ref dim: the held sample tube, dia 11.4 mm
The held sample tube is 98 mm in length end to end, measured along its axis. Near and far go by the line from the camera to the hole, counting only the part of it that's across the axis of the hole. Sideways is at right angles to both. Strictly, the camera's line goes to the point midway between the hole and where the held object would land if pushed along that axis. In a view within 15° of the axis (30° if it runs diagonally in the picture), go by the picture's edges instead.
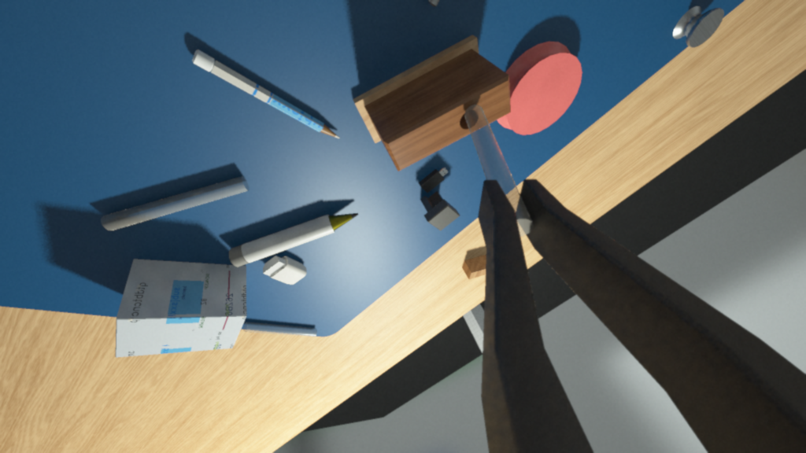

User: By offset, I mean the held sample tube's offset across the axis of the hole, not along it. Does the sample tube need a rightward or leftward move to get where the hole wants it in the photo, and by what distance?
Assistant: Leftward, 4.7 mm
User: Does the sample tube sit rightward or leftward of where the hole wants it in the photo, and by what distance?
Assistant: Rightward, 4.7 mm
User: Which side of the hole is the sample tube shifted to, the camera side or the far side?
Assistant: The camera side, 4.6 mm.
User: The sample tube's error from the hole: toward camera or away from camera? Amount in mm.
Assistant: Toward camera, 4.6 mm.
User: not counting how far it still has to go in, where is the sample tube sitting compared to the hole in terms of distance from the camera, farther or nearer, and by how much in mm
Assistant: nearer, 4.6 mm
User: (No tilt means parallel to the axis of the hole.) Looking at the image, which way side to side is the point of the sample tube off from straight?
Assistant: Right
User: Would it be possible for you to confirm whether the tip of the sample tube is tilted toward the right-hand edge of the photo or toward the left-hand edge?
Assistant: It is tilted toward the right-hand edge.
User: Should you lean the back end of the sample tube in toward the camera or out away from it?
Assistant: away
